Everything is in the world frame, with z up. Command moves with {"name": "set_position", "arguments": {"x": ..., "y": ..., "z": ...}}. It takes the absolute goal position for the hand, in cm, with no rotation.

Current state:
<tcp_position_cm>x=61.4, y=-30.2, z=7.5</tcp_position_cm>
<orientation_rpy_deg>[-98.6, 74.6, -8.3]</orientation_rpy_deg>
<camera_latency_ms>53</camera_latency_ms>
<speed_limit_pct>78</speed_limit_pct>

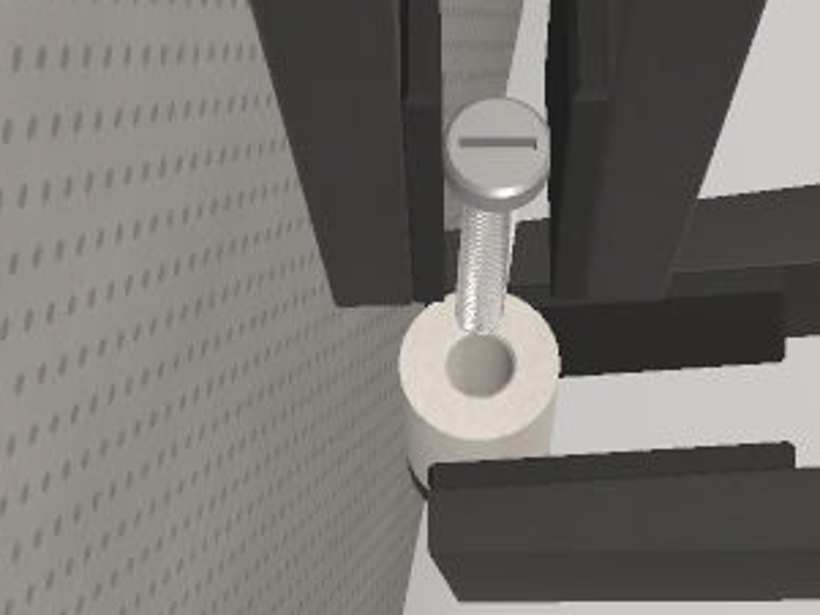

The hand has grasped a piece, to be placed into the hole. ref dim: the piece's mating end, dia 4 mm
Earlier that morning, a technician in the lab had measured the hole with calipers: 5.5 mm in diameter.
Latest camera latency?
53 ms

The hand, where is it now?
x=61.4, y=-30.2, z=7.5
